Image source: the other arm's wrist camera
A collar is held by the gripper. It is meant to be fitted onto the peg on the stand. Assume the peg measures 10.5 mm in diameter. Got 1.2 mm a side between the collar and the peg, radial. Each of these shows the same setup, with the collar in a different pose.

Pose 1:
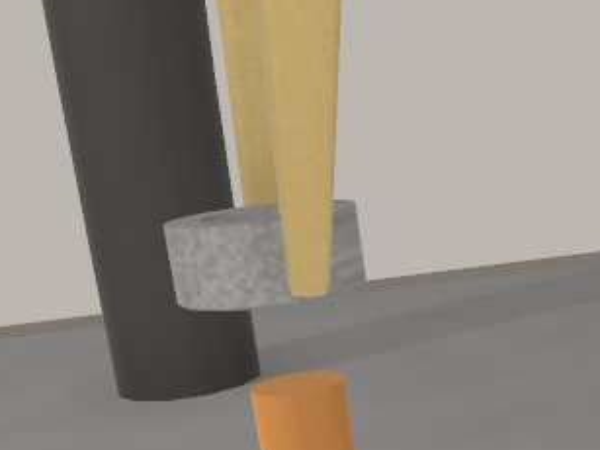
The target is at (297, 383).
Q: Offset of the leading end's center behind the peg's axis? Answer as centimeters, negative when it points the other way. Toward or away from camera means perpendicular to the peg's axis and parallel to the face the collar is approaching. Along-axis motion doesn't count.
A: -0.02
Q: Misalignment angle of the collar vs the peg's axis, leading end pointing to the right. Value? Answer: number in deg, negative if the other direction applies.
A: 0
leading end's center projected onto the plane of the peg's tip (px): (288, 384)

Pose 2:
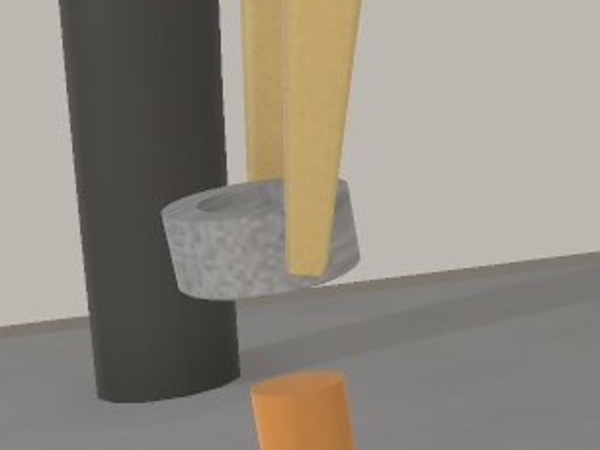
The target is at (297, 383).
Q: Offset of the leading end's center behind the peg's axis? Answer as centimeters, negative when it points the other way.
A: 0.45
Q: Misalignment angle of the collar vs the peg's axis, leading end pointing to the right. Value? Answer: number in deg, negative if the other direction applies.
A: 2
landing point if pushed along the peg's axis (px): (287, 375)

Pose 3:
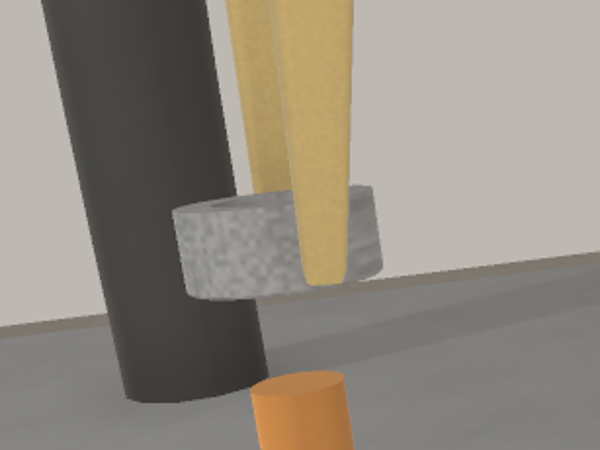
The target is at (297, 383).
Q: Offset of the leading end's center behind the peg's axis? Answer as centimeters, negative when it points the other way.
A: -0.60
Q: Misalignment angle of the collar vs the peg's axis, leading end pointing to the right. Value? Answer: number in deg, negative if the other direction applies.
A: 0
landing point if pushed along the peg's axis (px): (305, 394)

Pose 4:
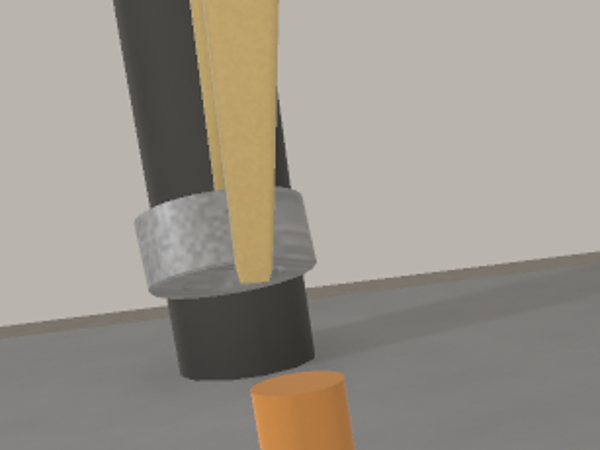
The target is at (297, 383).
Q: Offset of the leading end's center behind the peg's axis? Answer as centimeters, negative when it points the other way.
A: 1.77
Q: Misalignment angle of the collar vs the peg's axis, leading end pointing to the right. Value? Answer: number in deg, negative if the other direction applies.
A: 3
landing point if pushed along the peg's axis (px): (247, 357)

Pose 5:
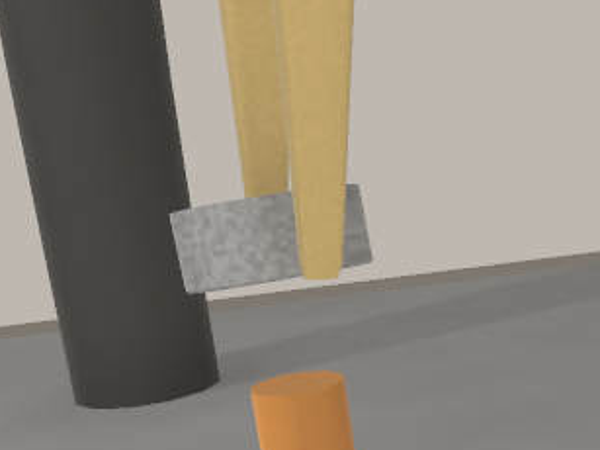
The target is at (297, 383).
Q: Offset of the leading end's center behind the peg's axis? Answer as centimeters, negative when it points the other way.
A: 0.01
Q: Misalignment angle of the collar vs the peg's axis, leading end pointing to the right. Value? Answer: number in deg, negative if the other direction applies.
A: 2
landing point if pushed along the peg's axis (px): (298, 382)
